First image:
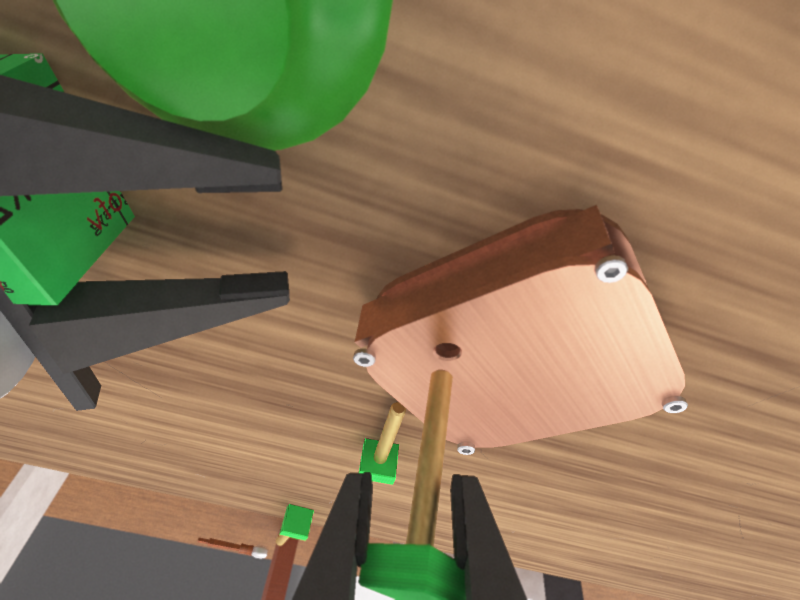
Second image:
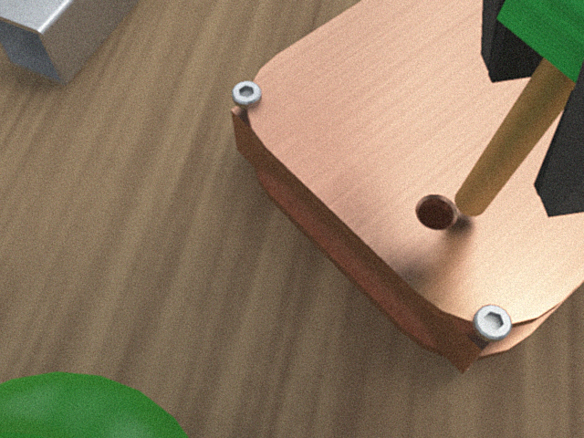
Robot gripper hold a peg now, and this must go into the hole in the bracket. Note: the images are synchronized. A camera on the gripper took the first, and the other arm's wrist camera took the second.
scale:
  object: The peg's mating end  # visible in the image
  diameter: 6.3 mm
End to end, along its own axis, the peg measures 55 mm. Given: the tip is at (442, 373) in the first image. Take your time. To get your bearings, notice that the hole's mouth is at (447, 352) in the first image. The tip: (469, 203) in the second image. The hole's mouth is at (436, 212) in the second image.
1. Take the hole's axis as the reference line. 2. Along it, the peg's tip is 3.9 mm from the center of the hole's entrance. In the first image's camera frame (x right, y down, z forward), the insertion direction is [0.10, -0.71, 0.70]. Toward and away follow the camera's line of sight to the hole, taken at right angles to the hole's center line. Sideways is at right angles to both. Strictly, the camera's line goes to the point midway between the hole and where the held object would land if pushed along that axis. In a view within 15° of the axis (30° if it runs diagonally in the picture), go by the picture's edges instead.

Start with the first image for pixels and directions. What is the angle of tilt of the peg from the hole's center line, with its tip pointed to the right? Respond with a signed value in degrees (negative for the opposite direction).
4

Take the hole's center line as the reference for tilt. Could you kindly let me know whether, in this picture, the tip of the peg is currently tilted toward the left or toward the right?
The tip is tilted toward the right.

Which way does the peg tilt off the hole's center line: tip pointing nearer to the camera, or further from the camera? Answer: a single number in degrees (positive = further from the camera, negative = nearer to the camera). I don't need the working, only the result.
-4

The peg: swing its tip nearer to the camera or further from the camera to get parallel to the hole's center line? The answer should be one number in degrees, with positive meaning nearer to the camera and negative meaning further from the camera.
-4

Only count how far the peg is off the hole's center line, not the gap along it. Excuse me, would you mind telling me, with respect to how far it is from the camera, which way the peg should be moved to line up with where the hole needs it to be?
Nearer the camera

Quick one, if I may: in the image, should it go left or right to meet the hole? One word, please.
right

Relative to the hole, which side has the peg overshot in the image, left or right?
Left

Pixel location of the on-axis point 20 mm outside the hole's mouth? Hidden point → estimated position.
(445, 413)

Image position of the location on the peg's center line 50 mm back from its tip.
(416, 569)

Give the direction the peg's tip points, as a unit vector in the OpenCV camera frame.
[0.17, -0.75, 0.63]

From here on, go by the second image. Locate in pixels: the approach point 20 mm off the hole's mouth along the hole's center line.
(458, 153)

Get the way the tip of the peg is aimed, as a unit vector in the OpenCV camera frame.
[-0.07, 0.43, 0.90]

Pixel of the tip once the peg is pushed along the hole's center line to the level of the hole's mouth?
(464, 213)

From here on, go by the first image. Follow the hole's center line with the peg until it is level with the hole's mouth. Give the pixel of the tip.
(442, 363)
